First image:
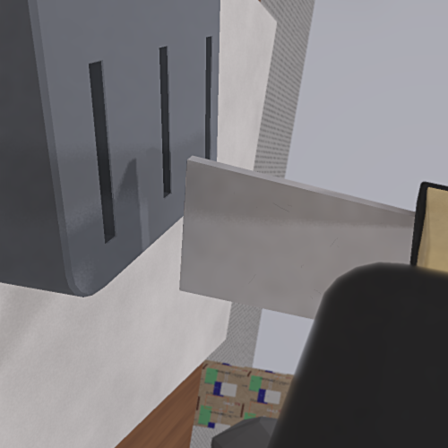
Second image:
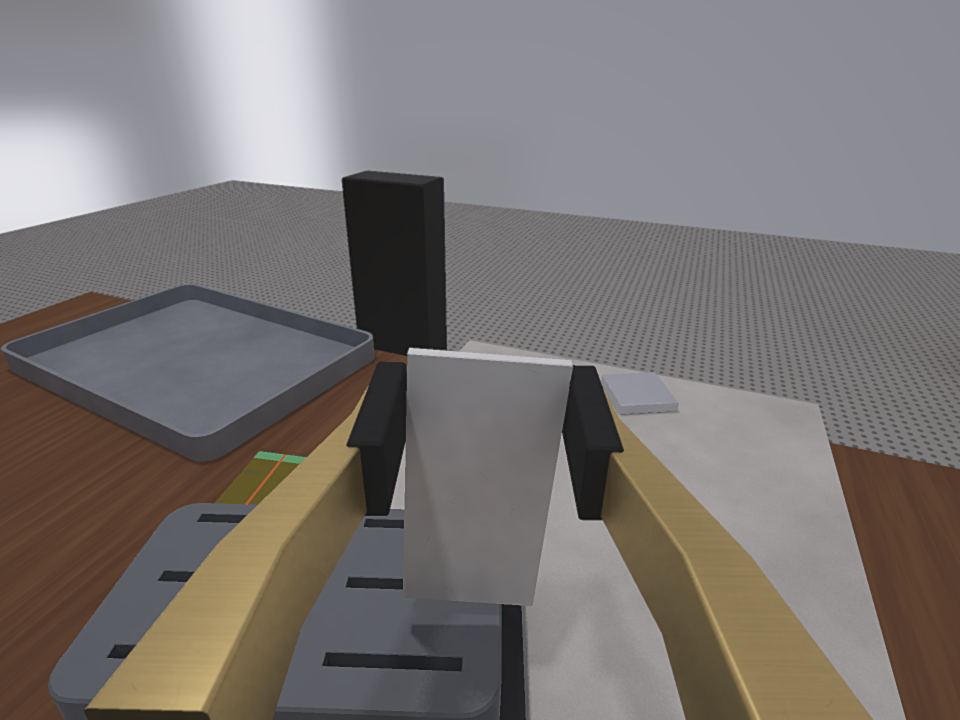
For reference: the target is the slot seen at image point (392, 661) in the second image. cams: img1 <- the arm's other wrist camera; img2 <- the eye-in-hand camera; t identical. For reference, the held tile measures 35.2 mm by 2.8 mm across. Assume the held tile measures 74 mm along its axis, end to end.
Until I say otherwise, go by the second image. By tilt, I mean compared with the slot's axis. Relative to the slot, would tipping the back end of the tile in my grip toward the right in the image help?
No
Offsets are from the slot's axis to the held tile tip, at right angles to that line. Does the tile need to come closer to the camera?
Yes.
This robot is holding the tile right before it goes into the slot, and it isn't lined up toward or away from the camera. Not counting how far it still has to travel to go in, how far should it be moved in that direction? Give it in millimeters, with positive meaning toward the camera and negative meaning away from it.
+10 mm
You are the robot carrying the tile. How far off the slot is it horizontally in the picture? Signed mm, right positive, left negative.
+21 mm
